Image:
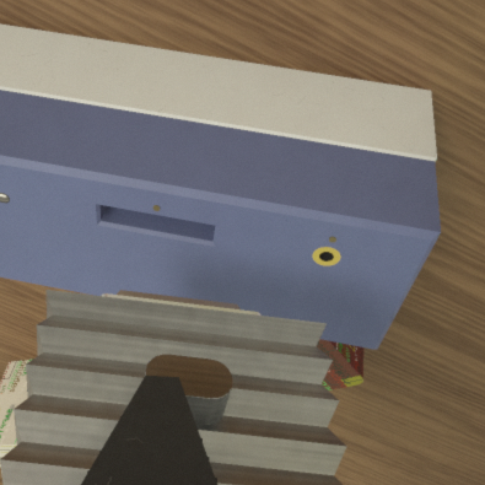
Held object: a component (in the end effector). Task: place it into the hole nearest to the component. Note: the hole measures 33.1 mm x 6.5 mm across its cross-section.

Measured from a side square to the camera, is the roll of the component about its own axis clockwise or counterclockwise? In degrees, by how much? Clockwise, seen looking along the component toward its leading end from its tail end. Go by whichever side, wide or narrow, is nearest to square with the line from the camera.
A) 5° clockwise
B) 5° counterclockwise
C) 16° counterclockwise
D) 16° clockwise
A

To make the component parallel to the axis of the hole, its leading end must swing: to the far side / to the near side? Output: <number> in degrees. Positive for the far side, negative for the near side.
-8

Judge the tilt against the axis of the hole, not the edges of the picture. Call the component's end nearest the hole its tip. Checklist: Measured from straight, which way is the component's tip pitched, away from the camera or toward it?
The tip is pitched 8° away from the camera.

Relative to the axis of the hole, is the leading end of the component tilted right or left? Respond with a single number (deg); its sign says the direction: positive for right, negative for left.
-7

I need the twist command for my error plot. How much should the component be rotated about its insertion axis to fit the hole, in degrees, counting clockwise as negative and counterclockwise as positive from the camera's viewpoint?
4°

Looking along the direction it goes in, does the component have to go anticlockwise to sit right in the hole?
Yes

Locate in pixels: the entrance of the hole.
(156, 225)

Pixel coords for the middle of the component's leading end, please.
(177, 303)

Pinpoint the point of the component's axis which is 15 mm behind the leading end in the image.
(175, 348)

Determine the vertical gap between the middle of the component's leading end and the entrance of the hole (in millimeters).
25.0

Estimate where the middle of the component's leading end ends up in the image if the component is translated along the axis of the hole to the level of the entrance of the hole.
(195, 235)

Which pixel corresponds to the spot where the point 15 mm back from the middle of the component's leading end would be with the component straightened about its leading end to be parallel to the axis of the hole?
(165, 350)

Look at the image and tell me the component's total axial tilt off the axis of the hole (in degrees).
11
